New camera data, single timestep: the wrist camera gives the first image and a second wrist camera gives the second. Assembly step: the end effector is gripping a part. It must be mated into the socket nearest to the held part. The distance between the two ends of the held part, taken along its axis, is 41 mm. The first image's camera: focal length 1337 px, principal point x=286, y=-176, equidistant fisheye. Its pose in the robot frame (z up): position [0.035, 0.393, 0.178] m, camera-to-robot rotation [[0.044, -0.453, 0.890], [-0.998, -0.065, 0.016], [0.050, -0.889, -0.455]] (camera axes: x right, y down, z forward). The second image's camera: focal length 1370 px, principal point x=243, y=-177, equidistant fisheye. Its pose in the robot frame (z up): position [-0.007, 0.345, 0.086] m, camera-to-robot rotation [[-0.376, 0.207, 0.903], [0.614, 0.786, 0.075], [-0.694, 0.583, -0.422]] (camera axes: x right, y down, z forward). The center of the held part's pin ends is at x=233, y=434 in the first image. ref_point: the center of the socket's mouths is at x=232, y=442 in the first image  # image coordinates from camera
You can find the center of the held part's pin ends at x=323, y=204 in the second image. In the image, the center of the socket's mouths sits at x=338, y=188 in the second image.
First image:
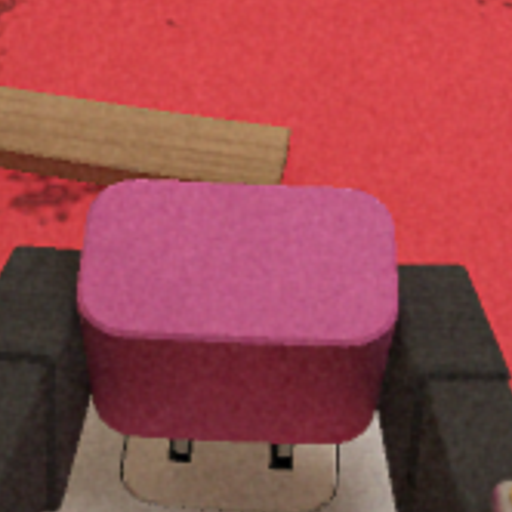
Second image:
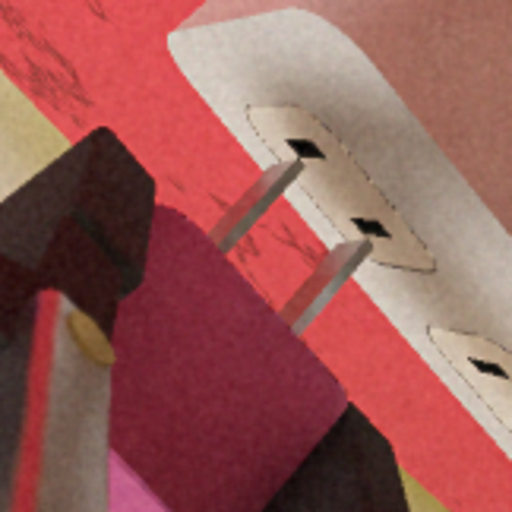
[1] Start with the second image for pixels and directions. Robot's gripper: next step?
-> Swing the part's tail end 3° to the left and 10° further from the camera, pivoting on its tip. Roll it 2° clockwise, as seen from its tail end. Shift the part 1 mm further from the camera. Then slide it straight in.
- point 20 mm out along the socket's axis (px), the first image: x=235, y=343
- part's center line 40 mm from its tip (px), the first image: x=239, y=264
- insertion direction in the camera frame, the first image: [-0.05, 0.89, 0.45]
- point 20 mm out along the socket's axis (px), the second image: x=218, y=307
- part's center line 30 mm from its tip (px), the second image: x=157, y=389
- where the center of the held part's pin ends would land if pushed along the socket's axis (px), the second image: x=340, y=188
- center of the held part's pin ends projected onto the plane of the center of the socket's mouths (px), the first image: x=233, y=447
